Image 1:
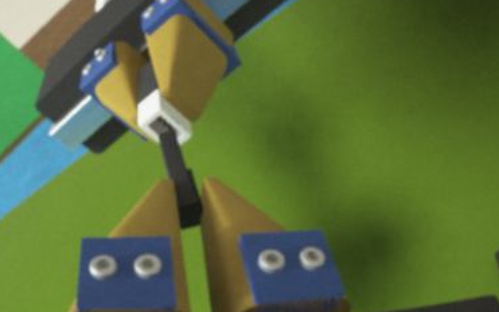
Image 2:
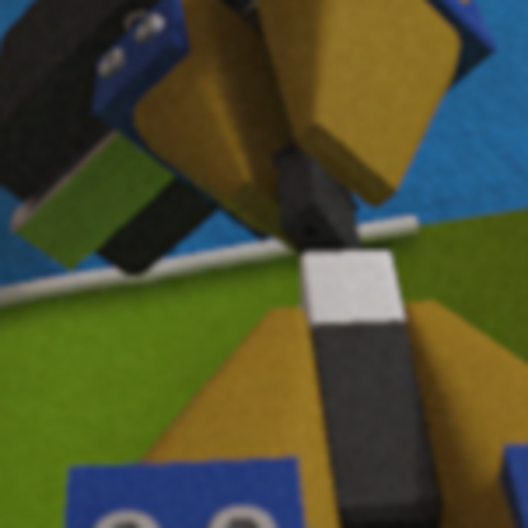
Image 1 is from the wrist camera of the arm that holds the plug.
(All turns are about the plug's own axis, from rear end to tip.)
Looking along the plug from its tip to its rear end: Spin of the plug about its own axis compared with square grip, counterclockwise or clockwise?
Clockwise
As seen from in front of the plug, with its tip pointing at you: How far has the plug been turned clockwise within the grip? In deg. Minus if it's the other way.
9
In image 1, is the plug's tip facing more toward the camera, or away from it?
Away
